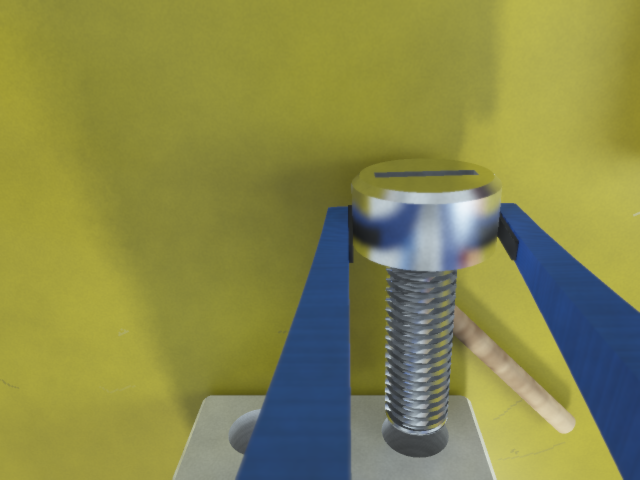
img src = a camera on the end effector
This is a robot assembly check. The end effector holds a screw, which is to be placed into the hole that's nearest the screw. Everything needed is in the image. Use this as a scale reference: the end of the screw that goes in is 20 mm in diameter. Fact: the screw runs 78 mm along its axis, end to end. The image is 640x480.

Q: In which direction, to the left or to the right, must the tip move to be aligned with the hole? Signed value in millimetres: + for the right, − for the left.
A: -0.1

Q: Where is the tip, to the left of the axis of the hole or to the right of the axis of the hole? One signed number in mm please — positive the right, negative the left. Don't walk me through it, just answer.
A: 0.1

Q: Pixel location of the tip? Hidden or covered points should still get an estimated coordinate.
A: [415, 414]

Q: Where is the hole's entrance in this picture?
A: [414, 431]

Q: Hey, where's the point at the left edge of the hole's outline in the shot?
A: [381, 428]

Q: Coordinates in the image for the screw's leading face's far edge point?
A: [416, 395]

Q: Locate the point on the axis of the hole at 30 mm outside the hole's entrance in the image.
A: [417, 354]

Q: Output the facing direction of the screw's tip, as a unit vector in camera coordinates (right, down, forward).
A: [0.04, 0.92, 0.38]

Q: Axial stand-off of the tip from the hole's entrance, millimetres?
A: 7.7 mm

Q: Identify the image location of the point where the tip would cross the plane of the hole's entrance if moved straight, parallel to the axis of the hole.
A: [415, 433]
